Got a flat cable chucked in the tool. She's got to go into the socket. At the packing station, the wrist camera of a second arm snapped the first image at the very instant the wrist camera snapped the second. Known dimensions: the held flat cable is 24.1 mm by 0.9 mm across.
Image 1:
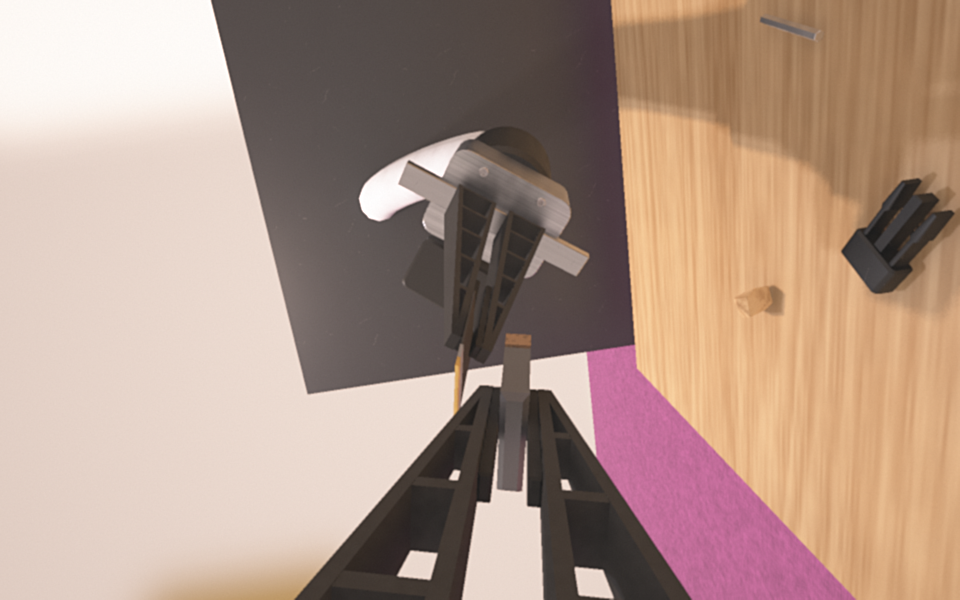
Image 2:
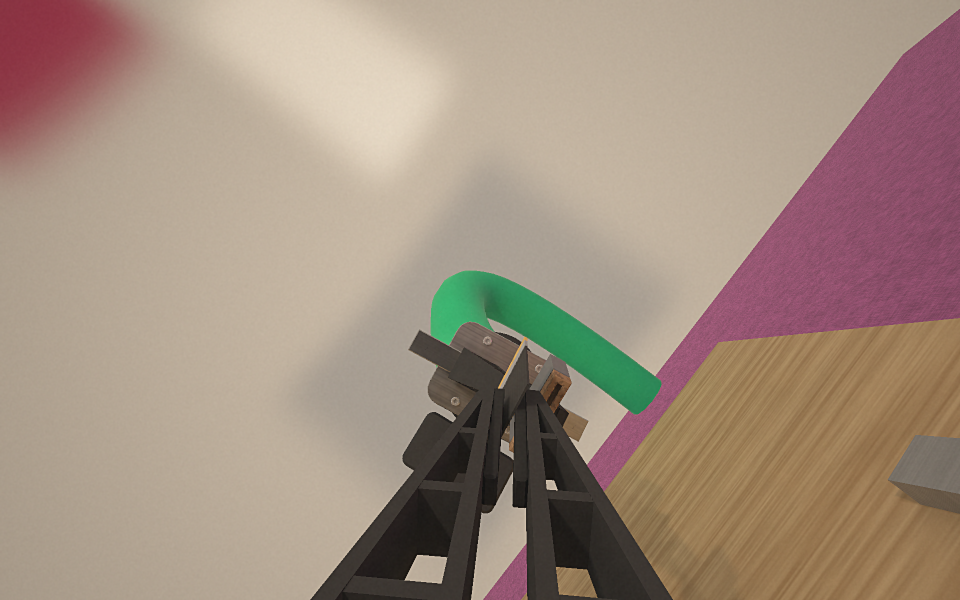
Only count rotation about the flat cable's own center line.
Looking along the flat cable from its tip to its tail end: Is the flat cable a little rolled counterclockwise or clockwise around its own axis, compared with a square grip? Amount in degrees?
counterclockwise, 24°
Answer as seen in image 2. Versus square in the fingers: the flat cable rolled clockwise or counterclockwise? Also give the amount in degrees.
clockwise, 24°
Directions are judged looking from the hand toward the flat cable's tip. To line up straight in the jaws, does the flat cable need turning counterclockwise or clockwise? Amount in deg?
counterclockwise, 24°
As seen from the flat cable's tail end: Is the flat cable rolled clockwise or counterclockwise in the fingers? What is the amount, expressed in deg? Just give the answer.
clockwise, 24°
